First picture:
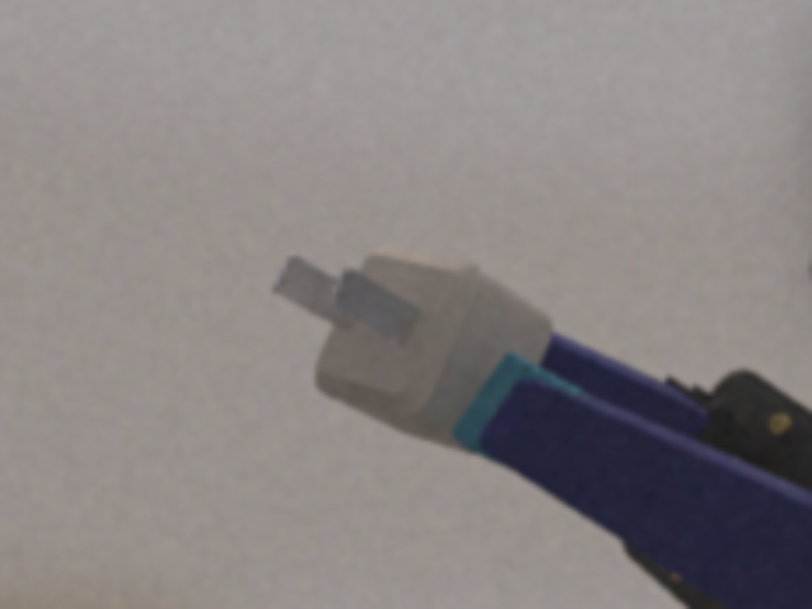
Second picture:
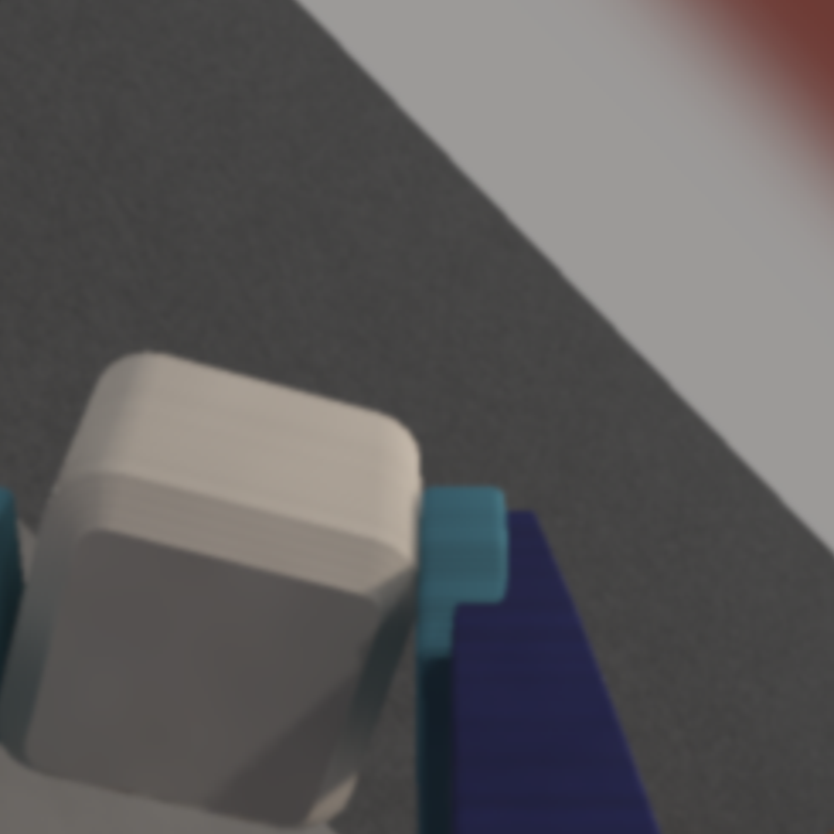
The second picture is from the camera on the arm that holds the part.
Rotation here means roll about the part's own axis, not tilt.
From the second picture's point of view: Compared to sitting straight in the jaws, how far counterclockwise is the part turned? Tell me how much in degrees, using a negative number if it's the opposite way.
-18

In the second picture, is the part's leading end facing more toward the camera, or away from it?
away
